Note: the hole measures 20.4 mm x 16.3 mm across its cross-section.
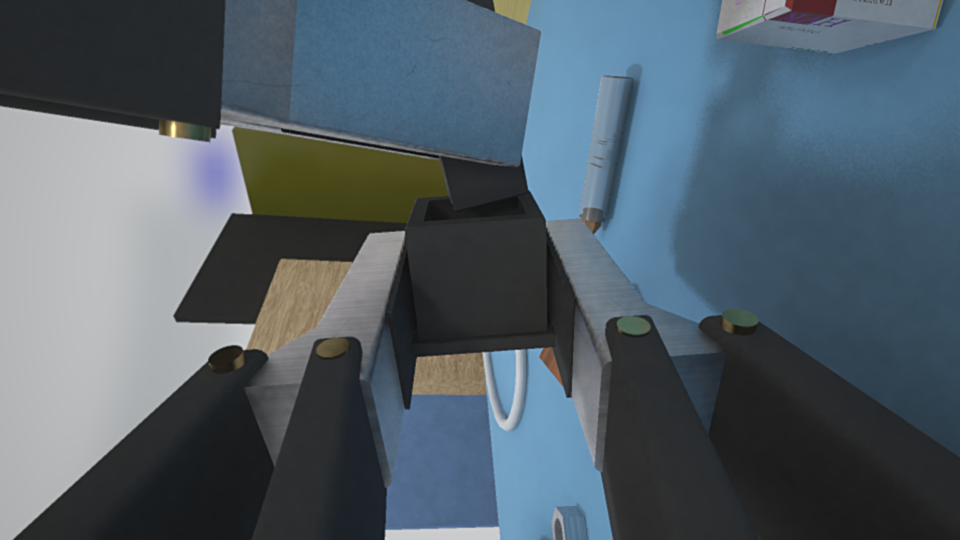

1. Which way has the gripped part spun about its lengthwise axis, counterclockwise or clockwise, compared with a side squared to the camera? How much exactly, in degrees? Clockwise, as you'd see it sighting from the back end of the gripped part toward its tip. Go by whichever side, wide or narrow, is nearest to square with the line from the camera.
7° counterclockwise

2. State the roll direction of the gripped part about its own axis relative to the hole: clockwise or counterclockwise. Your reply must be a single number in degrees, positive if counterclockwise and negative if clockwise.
7

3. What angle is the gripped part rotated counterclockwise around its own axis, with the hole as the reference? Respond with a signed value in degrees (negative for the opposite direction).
7

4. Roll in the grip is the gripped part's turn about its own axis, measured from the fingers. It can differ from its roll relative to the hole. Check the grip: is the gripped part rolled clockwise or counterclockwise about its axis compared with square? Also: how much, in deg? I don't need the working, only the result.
22° clockwise

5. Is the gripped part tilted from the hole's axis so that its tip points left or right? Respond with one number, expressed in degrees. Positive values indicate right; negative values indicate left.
9

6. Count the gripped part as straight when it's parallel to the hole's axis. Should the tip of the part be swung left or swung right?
It should be swung left.

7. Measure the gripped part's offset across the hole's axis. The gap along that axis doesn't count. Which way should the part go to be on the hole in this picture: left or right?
left

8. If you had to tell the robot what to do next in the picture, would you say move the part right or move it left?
I'd say move it left.

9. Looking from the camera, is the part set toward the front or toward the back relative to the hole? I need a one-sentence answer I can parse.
It is set toward the back.

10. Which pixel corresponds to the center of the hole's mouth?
(474,206)

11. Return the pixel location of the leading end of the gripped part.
(487,197)

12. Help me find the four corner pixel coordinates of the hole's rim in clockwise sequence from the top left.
(428,200), (517,194), (526,214), (423,221)

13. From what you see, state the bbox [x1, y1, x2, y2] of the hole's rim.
[423, 194, 526, 221]

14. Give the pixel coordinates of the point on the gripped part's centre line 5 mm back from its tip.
(482,174)

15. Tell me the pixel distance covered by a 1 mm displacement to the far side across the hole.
1.3

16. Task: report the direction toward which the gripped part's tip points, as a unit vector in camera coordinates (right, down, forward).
[0.22, 0.90, 0.38]

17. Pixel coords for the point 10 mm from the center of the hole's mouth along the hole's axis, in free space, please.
(470,159)

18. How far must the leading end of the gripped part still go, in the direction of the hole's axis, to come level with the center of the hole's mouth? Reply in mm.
1 mm

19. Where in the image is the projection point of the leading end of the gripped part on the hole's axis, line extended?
(473,200)

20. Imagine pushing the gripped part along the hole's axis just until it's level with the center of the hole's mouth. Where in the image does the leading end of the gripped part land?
(488,203)

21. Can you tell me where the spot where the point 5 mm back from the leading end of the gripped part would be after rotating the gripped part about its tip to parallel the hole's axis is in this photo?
(486,174)

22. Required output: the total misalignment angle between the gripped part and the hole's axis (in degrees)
9
